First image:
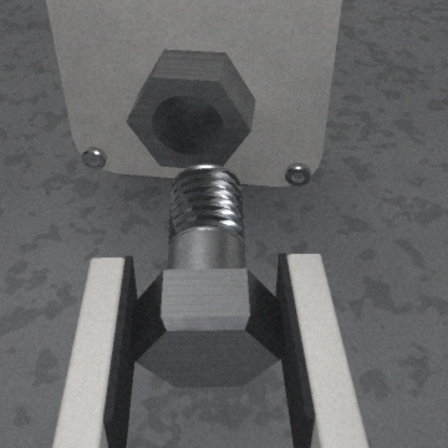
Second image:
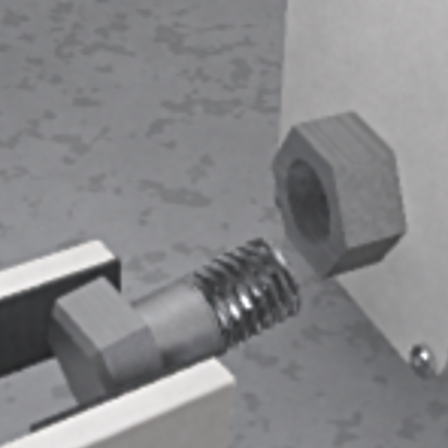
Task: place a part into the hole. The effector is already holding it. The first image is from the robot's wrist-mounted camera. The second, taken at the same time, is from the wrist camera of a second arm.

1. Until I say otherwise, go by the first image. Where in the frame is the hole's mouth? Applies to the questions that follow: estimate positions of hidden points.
(187, 126)
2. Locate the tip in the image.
(206, 185)
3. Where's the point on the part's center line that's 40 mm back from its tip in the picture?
(207, 358)
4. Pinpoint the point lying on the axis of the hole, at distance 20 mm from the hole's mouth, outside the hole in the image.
(170, 184)
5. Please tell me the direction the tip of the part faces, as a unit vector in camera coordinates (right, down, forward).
[0.00, -0.69, 0.72]
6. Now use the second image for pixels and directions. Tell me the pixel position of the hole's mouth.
(307, 203)
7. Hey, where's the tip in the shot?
(277, 275)
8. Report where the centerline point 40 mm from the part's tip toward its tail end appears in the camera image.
(84, 379)
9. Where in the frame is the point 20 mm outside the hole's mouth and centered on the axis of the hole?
(207, 230)
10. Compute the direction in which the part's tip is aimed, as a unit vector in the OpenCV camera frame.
[0.79, -0.45, 0.41]
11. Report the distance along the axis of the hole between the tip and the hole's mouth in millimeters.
8 mm
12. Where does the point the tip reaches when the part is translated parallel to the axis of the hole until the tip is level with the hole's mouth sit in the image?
(317, 263)
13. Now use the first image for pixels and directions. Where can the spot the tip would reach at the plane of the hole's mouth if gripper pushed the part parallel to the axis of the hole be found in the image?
(211, 162)
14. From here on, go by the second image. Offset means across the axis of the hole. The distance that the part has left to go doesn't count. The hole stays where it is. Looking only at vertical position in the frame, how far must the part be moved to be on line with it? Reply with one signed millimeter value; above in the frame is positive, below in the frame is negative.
+11 mm
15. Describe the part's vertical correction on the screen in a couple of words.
Move it up
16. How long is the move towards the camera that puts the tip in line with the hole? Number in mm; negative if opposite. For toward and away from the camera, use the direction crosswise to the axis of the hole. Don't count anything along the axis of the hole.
3
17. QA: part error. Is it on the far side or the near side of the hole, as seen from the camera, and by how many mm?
Far side, 3 mm
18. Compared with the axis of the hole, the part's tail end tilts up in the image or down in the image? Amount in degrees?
down, 11°
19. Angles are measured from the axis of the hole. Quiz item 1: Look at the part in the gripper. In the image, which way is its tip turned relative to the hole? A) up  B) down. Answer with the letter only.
A
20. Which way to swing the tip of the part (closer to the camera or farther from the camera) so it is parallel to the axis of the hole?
closer
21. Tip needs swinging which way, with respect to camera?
Toward the camera.
